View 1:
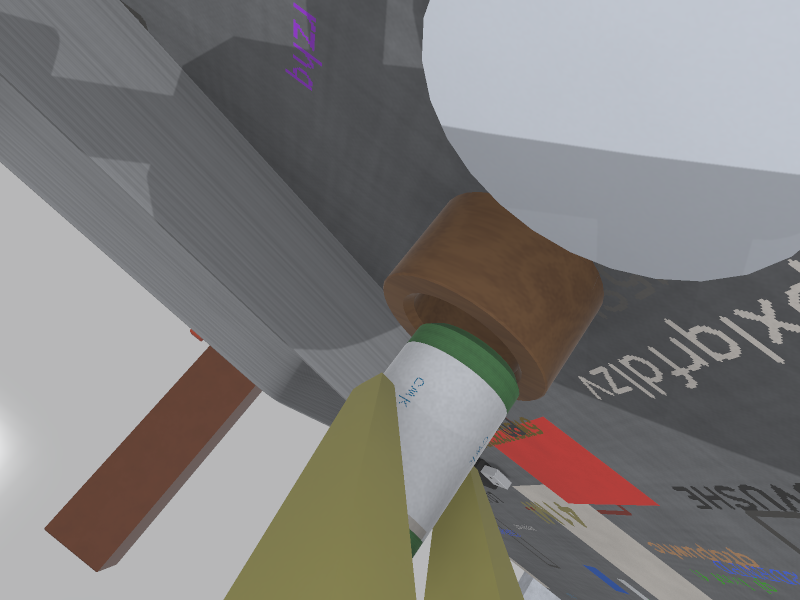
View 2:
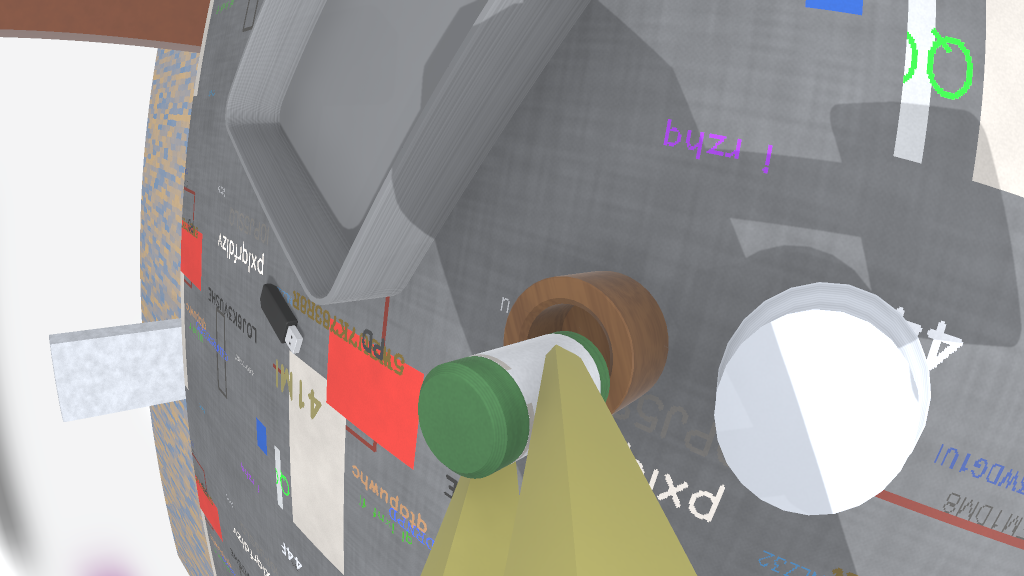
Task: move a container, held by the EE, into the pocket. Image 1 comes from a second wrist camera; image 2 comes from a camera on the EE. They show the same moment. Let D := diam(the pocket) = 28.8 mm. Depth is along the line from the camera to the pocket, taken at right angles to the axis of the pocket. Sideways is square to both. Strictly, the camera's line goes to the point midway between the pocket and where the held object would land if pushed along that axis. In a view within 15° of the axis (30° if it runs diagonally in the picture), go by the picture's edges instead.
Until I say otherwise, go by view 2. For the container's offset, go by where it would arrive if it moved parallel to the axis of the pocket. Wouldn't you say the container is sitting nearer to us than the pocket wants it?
Yes

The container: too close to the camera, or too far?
Too close
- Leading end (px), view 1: (471, 356)
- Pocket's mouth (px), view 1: (459, 340)
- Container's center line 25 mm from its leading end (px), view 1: (405, 449)
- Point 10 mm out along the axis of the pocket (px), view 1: (435, 374)
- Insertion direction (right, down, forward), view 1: [0.58, -0.74, 0.34]
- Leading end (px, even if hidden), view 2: (571, 375)
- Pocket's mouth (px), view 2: (562, 353)
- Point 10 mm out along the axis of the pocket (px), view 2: (543, 360)
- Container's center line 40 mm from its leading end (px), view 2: (475, 415)
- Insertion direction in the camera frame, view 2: [0.62, -0.08, 0.78]
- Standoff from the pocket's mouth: 3.4 mm
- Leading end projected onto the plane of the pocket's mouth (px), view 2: (578, 373)
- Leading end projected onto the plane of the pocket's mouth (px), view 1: (480, 344)
